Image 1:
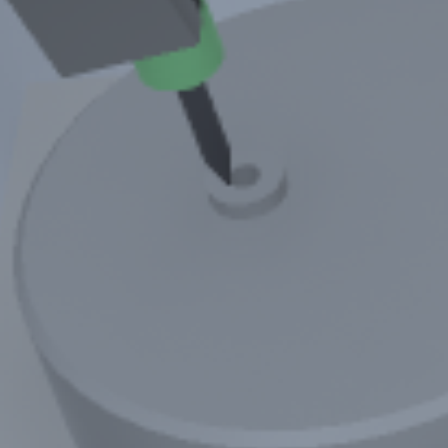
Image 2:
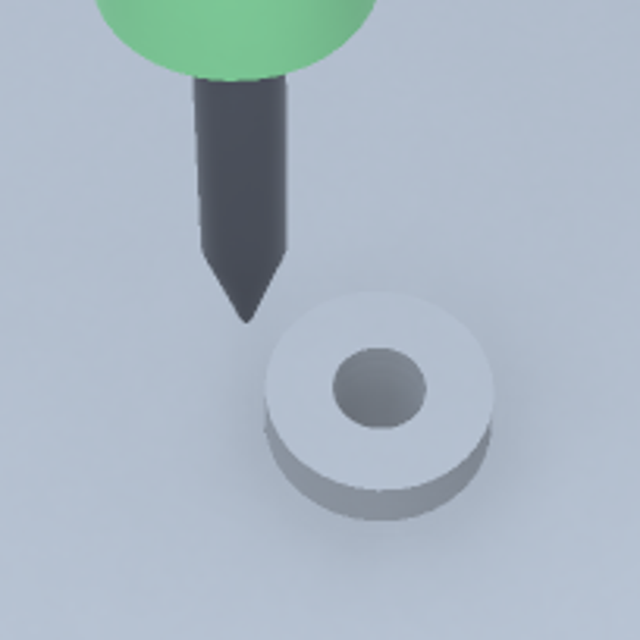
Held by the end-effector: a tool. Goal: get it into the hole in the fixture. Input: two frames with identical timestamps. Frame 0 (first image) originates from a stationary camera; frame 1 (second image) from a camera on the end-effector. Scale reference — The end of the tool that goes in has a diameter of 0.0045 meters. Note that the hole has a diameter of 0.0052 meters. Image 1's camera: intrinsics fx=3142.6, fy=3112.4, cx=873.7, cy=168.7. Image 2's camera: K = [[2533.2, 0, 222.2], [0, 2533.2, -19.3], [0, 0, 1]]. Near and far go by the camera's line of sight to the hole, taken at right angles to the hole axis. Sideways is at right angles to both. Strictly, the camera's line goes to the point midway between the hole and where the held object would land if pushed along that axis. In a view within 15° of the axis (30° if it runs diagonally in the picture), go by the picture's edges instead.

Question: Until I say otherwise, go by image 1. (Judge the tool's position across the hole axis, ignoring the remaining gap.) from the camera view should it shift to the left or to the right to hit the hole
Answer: to the right
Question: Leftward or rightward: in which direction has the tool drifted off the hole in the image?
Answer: Leftward
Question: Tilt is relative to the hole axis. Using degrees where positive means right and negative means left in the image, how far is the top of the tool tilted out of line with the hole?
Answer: -3°
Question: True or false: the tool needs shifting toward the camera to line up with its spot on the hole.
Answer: False
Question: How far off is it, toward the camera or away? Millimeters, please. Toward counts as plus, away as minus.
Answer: +6.9 mm
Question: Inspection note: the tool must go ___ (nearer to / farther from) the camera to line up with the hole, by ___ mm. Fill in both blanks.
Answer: Farther from, 6.9 mm
